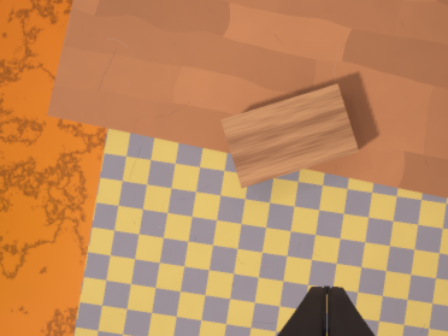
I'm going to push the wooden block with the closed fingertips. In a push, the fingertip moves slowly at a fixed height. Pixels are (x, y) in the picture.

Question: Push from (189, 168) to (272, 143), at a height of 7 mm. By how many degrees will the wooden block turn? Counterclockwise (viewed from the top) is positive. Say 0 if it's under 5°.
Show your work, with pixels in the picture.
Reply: In the picture, it goes mostly right.
The center of mass is at (291, 136).
The push's line passes through the center of mass.
Pushing right, through the center of mass, slides it with almost no turn.
Answer: 0
